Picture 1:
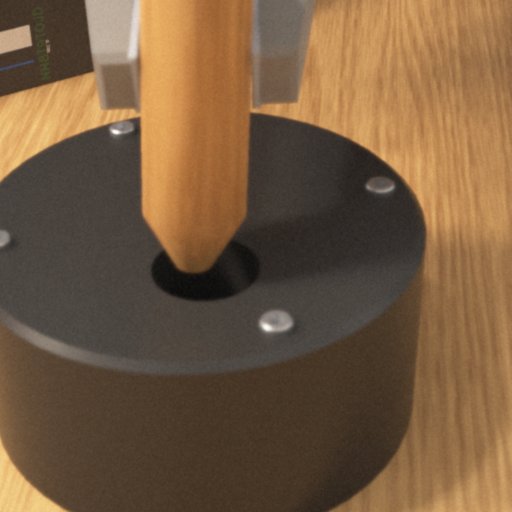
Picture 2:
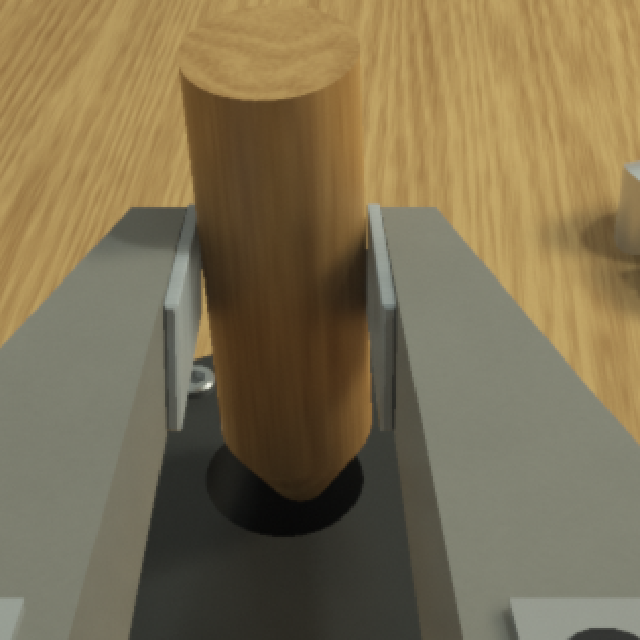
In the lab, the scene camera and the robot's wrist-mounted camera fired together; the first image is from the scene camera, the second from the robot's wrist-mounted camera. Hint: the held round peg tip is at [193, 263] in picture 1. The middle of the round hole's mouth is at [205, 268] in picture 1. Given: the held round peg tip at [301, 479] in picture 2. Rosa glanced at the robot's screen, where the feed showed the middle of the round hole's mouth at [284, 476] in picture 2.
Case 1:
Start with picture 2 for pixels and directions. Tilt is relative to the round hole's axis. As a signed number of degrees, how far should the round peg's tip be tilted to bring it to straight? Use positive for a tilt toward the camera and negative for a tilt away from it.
+4°

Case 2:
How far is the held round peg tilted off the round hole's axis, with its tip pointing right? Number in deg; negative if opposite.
3

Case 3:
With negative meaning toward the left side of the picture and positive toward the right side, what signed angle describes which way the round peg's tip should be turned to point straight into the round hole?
-3°

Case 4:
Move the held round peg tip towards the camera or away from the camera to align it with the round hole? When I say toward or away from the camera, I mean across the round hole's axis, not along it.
away

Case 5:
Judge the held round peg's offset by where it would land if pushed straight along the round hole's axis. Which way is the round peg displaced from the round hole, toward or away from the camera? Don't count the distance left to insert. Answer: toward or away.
toward
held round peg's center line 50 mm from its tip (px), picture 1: [196, 29]
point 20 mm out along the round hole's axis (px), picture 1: [201, 184]
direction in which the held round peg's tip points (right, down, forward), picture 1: [0.04, 0.85, 0.52]
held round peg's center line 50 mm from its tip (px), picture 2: [279, 200]
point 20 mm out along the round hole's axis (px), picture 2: [283, 367]
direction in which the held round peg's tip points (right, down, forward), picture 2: [0.05, 0.83, 0.55]
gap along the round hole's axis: 0.5 mm
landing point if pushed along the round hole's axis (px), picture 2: [301, 482]
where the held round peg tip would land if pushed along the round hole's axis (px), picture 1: [194, 264]
